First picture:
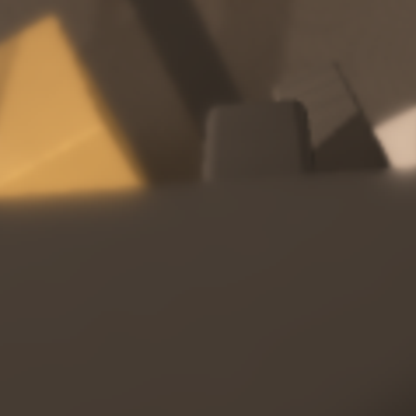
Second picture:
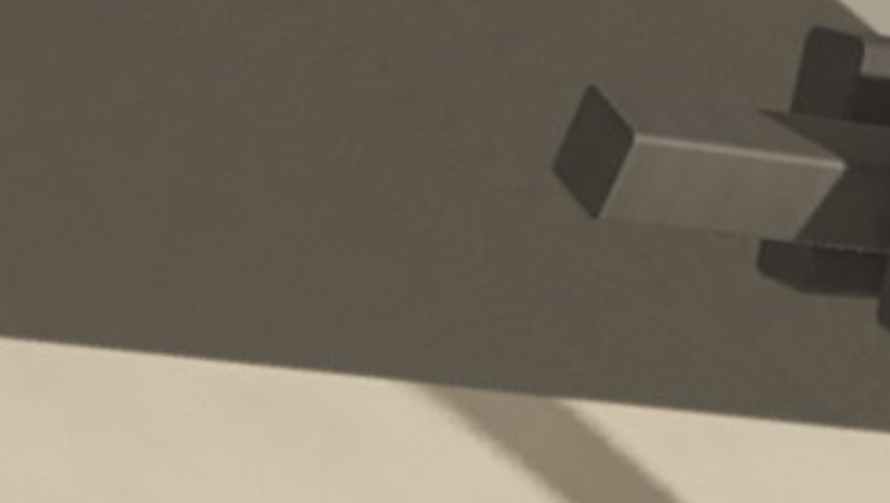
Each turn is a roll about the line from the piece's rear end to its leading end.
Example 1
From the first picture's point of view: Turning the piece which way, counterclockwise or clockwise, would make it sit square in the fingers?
Clockwise
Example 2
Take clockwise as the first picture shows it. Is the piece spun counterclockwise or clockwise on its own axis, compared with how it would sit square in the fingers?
Counterclockwise
